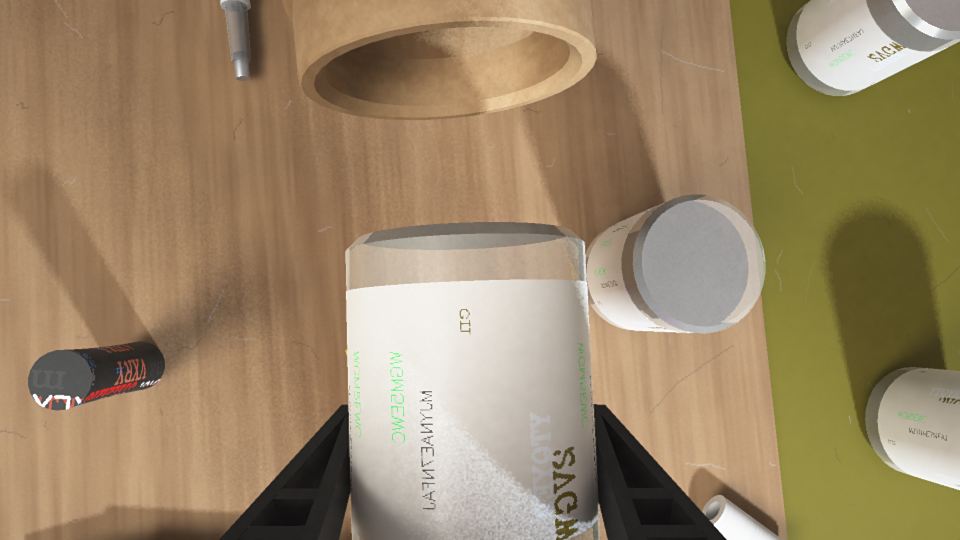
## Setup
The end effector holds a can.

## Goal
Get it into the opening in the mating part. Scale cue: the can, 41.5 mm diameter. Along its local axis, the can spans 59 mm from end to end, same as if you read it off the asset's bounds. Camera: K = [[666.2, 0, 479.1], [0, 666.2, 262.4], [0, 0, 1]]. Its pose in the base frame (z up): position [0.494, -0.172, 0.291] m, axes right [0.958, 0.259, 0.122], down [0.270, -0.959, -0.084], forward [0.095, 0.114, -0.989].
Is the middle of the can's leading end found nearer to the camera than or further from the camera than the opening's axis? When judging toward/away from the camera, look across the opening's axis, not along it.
nearer

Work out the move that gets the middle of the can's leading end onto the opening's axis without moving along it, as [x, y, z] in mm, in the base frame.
[0.5, 0.4, -5.1]

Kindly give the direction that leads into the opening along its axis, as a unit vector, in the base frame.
[-0.36, 0.93, 0.03]

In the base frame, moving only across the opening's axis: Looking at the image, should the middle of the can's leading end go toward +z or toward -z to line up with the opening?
-z

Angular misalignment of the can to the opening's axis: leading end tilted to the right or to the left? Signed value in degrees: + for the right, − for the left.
3.5

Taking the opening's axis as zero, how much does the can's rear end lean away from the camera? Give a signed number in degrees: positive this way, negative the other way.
-2.5

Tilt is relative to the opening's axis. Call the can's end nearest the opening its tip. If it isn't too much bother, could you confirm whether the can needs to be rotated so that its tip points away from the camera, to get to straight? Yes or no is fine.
No

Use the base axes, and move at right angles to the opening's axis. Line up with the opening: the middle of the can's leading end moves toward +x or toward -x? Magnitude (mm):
+x, 0.5 mm

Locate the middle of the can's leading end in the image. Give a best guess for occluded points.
x=465, y=238

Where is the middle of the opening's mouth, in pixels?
x=449, y=80

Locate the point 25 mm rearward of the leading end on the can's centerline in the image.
x=470, y=381

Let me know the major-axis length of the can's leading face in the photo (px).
214 px

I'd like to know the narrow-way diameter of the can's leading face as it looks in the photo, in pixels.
27 px

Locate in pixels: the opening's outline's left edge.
x=328, y=92

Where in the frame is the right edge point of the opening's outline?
x=569, y=69

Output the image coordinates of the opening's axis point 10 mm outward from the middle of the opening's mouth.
x=454, y=133

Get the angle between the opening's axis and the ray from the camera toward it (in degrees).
72.1°

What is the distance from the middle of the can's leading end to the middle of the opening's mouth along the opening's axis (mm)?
29.9 mm

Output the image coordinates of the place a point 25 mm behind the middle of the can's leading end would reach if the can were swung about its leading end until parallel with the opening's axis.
x=479, y=379

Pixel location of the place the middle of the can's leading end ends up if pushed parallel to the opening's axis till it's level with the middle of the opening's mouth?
x=448, y=71
